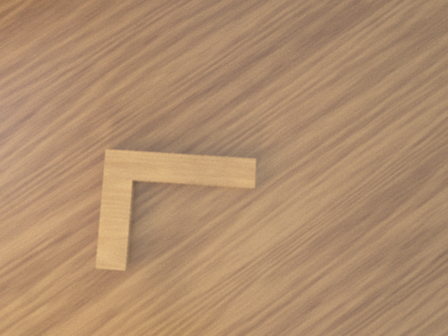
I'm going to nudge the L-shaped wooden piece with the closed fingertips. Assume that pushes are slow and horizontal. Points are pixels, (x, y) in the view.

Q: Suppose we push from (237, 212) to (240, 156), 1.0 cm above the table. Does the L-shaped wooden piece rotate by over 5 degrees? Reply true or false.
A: true

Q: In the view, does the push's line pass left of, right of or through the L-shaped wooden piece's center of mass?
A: Right of it
